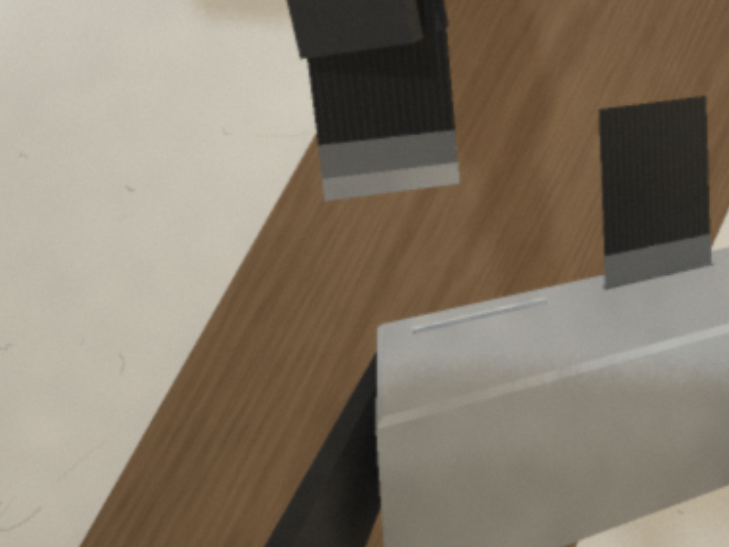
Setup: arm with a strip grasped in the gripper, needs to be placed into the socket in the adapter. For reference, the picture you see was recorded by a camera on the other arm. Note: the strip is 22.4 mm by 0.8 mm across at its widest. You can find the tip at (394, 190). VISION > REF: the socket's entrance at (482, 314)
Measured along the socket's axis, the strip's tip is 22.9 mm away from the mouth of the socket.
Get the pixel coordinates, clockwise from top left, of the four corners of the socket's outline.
(413, 327), (545, 298), (547, 302), (413, 333)
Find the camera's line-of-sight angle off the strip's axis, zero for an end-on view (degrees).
64.5
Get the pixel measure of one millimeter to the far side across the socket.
3.1
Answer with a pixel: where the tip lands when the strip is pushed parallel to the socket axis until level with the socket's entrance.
(401, 317)
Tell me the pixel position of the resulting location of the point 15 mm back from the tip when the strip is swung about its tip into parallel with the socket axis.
(388, 106)
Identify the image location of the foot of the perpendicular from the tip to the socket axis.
(475, 188)
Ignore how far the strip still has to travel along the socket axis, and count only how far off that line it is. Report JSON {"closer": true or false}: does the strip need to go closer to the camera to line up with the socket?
{"closer": true}
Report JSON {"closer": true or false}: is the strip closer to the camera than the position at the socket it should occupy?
{"closer": false}
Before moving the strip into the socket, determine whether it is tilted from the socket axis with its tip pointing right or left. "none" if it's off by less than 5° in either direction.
none
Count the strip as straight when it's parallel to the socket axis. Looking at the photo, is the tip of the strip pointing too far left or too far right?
It's pointing too far right.
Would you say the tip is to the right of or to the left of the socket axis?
left
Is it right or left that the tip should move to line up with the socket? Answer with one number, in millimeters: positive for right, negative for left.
13.7
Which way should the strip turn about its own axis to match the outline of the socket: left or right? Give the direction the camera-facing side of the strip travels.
right
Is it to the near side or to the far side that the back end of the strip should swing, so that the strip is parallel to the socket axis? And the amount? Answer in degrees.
6.3° to the far side
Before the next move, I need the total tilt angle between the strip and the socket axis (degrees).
6.6
